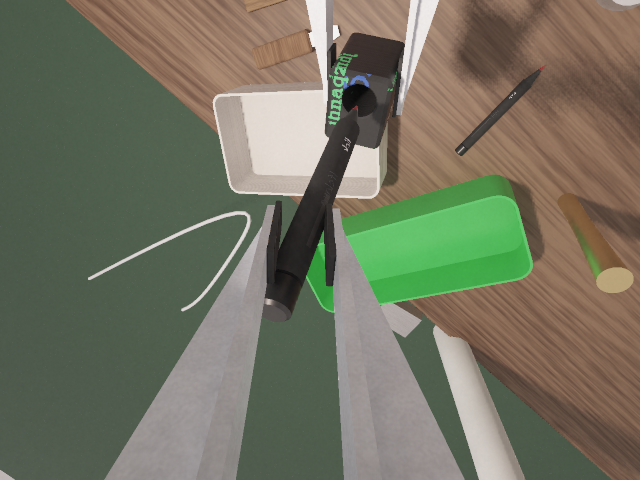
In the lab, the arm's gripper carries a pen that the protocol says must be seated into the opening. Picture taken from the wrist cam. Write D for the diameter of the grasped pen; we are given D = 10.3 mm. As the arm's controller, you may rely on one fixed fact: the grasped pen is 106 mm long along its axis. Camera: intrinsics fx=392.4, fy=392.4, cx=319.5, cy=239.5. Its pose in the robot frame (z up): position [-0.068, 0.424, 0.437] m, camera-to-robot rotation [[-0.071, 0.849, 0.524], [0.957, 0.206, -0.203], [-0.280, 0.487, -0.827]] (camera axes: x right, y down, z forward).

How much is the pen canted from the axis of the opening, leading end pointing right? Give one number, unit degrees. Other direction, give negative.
-1
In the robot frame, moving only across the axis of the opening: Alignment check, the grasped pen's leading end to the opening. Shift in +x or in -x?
+x
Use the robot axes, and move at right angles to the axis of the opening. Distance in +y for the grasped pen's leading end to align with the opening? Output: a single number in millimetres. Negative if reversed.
-1.3
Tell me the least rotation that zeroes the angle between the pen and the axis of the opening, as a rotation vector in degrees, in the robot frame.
[1, 2, 0]
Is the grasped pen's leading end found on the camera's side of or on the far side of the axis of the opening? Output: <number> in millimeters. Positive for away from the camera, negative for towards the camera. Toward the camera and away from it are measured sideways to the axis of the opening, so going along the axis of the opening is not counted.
-3.9
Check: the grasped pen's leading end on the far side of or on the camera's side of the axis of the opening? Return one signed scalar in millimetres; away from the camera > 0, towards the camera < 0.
-3.9
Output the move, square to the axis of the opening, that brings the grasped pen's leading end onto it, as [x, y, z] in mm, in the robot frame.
[3.5, -1.3, -1.2]
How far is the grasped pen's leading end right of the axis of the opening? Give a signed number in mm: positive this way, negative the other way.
0.0
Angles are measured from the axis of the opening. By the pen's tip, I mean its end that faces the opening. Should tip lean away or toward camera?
toward
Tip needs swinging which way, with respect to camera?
Toward the camera.
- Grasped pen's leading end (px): (356, 106)
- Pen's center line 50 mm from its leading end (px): (327, 178)
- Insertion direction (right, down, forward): [0.29, -0.74, 0.60]
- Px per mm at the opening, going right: 2.2
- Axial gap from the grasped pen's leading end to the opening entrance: 10.0 mm
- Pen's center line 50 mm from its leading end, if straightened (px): (323, 182)
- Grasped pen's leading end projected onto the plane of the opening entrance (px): (361, 94)
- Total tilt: 3°
